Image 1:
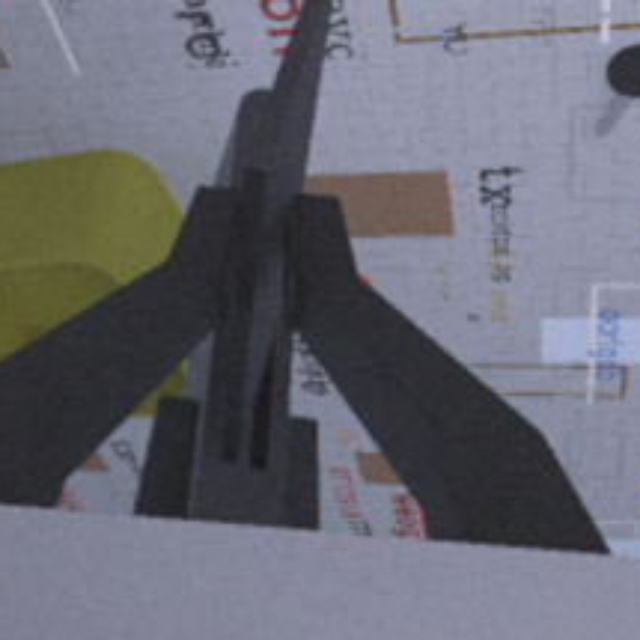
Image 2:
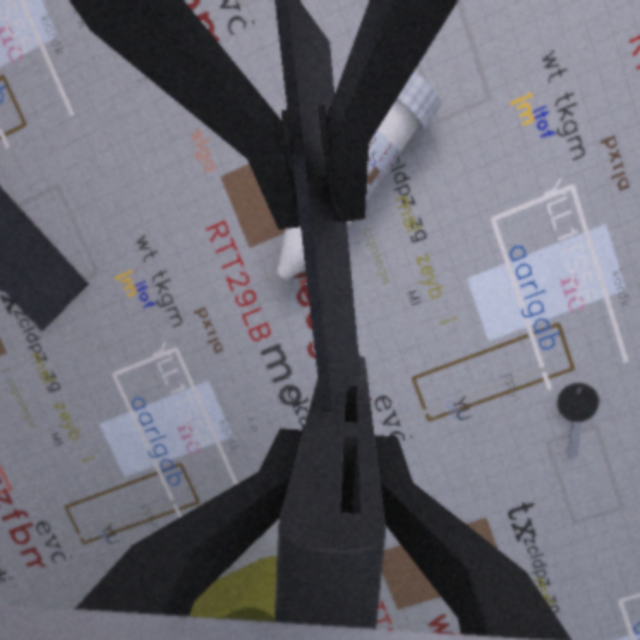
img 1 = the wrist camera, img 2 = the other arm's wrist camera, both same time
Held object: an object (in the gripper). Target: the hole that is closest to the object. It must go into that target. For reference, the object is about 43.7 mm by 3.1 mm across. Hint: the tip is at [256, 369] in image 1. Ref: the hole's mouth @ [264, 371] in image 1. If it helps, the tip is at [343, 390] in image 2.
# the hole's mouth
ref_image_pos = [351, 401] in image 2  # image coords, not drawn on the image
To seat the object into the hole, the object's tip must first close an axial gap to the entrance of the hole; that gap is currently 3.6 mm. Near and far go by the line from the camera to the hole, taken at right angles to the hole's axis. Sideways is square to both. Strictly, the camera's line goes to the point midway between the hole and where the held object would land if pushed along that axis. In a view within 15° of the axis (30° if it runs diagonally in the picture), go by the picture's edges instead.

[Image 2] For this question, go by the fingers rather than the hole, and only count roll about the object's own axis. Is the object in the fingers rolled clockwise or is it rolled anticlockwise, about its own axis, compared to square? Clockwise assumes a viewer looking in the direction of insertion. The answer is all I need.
Clockwise

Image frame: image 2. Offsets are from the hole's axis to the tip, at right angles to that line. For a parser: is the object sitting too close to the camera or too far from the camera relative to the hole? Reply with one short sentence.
It is too close to the camera.

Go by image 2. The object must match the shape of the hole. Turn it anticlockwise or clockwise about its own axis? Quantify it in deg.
Anticlockwise, 11.0 degrees

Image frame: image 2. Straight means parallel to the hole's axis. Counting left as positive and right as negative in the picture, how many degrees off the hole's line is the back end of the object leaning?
9.7°

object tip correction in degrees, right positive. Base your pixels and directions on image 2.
-9.7
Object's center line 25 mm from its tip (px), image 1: [263, 312]
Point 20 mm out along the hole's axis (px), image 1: [287, 330]
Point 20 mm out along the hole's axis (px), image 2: [356, 336]
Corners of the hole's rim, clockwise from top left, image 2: [346, 384], [356, 385], [357, 422], [344, 421]
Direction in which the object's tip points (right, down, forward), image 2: [0.10, 0.96, 0.28]
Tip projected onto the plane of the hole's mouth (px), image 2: [342, 402]
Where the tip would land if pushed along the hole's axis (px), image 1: [252, 376]
